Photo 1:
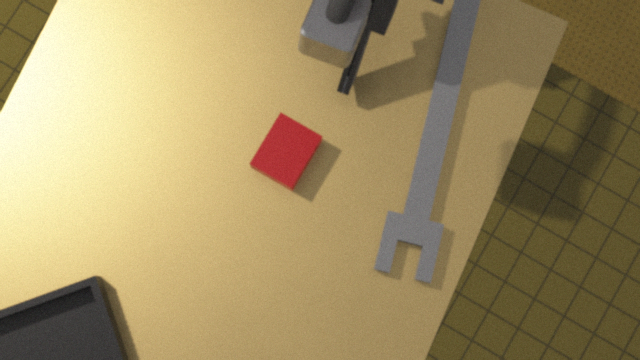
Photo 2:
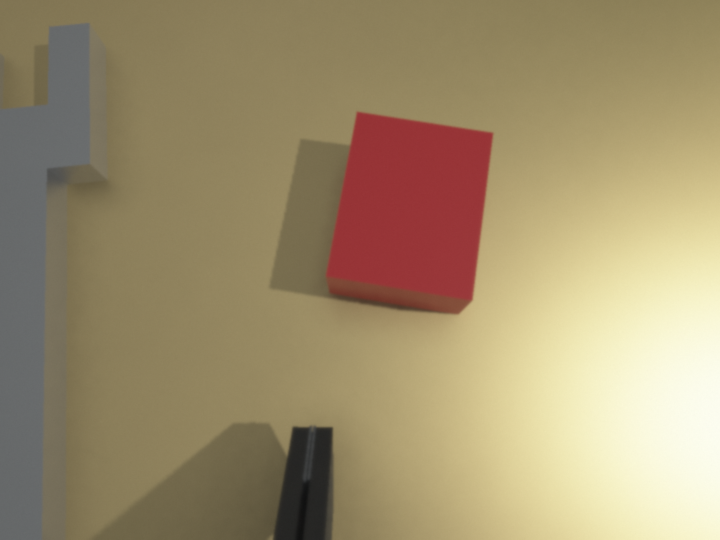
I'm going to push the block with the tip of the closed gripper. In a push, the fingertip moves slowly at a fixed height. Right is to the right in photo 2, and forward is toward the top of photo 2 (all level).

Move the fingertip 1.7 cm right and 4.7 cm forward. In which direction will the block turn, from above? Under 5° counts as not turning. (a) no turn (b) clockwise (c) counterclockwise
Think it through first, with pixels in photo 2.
The push goes from [313, 465] to [385, 270].
In photo 2, it goes mostly up.
The center of mass is at [408, 215]. Projected to the push's height, it's at [410, 210].
The push's line passes through the center of mass.
Pushing up, through the center of mass, slides it with almost no turn.
Answer: a
